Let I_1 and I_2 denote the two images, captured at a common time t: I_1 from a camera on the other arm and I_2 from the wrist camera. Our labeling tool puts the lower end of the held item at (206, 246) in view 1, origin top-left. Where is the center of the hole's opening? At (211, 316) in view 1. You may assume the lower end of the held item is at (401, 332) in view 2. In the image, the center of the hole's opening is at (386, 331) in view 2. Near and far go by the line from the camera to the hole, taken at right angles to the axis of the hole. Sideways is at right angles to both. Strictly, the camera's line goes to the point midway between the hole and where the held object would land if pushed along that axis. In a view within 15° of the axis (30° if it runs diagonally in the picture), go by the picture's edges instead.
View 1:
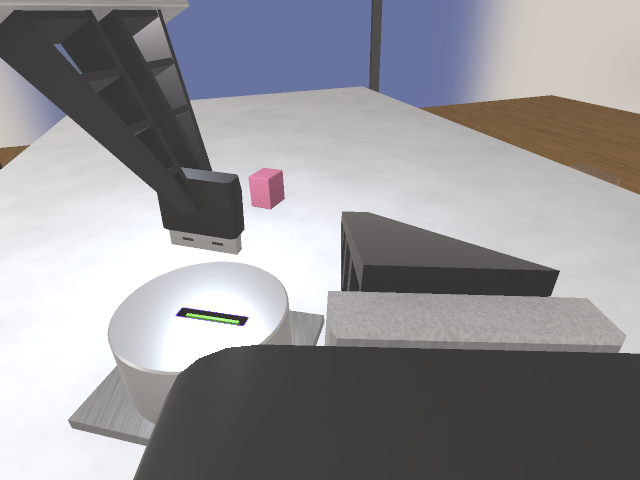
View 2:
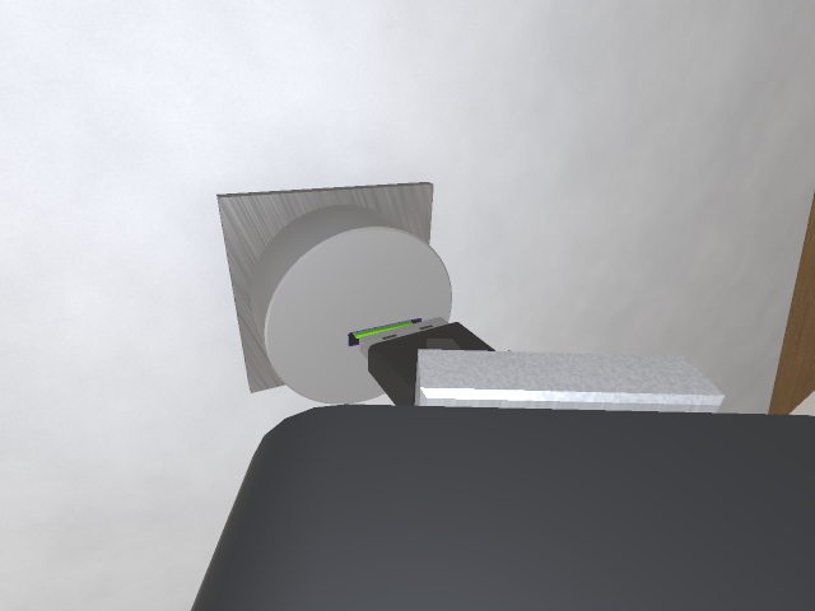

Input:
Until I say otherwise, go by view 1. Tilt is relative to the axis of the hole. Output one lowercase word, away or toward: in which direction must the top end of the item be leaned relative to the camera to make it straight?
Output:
away
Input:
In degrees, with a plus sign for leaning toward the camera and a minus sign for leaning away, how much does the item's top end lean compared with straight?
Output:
+2°
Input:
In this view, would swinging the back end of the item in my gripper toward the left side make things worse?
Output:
No
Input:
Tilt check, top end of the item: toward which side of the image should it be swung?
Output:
Left
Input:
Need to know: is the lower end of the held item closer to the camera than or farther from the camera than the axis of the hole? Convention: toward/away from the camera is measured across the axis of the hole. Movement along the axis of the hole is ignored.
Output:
farther
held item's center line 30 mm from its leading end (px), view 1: (198, 181)
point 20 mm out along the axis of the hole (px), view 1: (203, 277)
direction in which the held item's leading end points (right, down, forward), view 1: [-0.03, 0.86, 0.52]
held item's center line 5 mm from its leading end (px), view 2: (409, 340)
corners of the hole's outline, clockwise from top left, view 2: (348, 333), (421, 318), (420, 330), (349, 346)
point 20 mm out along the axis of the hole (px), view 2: (408, 358)
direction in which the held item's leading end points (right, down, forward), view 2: [-0.50, -0.42, 0.76]
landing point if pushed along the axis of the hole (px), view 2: (372, 300)
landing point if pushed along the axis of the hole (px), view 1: (215, 294)
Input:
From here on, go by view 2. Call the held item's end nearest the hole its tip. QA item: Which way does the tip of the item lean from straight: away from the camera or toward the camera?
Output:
The tip leans 2° toward the camera.
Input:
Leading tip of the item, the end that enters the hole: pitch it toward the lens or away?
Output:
Away
